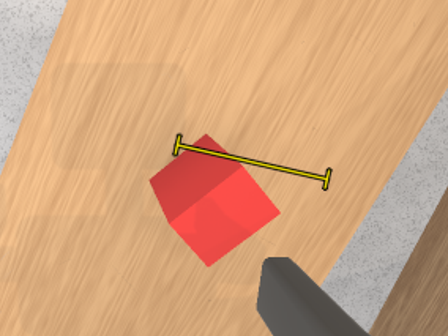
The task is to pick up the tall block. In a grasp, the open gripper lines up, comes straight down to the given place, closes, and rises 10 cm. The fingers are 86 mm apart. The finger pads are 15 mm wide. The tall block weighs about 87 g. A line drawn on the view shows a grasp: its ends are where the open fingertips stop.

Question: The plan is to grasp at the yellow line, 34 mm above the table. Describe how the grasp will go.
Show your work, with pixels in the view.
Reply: Open fingertips: (177, 145) and (327, 179)
Way in: clear.
The fingers overlap it by 33 mm from their tips.
They meet a corner or a slope.
That's too steep for friction to hold.
Answer: It slips out as the fingers close.
